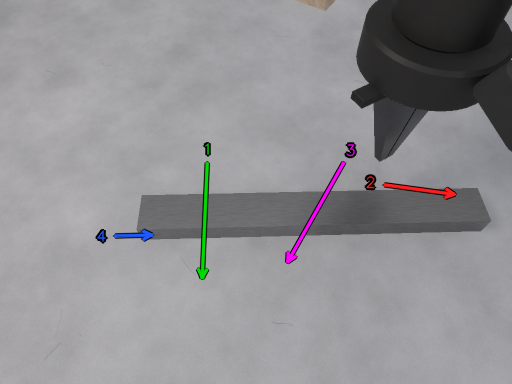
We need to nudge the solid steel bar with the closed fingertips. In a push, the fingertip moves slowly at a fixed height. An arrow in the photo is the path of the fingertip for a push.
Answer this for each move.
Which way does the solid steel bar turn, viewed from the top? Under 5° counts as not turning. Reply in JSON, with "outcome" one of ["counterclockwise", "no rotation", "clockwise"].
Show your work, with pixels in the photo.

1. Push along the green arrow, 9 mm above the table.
Center of mass: (312, 213)
Path: (207, 163) to (202, 277)
Looking along the push, its line passes 82 mm right of the center of mass.
Pushing on the right turns it counterclockwise.
Answer: {"outcome": "counterclockwise"}
